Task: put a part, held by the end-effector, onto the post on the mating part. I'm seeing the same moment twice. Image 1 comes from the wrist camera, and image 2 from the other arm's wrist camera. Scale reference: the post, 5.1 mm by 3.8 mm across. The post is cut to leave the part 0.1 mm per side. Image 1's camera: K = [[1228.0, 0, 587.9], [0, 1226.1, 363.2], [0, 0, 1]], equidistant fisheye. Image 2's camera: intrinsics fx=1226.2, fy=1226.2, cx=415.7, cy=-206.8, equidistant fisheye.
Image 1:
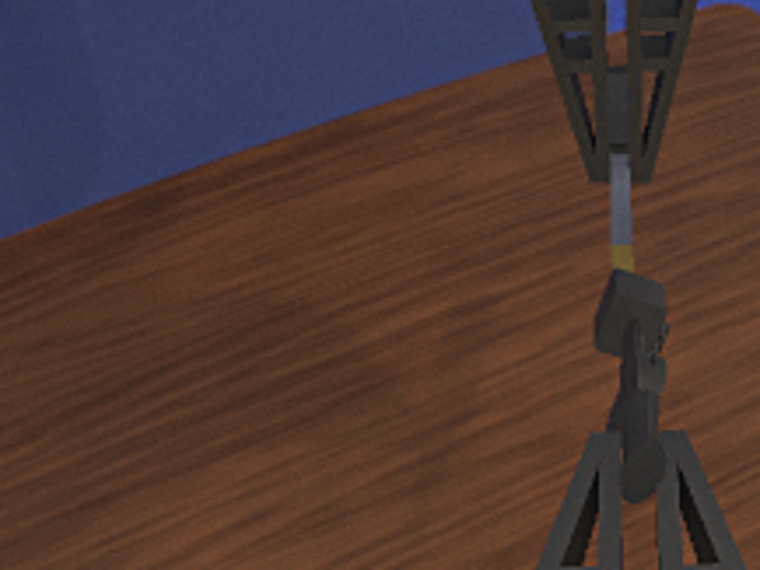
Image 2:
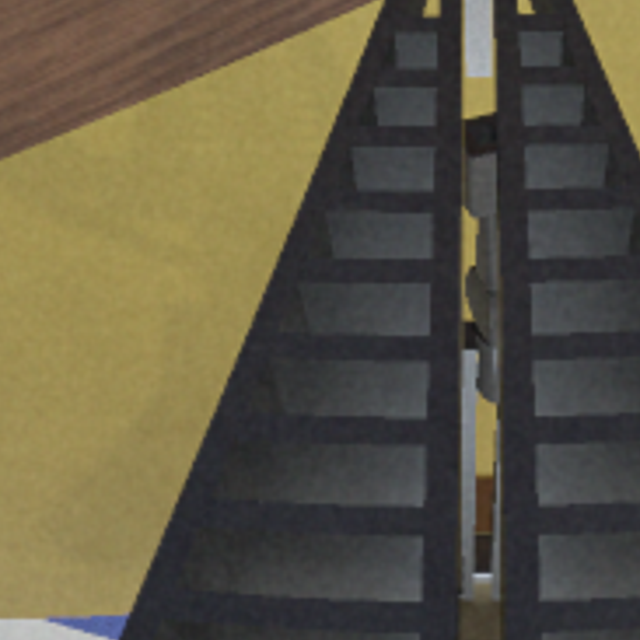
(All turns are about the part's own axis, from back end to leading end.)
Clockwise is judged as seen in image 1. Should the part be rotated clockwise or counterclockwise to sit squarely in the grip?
Counterclockwise
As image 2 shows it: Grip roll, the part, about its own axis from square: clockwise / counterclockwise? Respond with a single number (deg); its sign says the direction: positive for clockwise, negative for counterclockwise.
-21
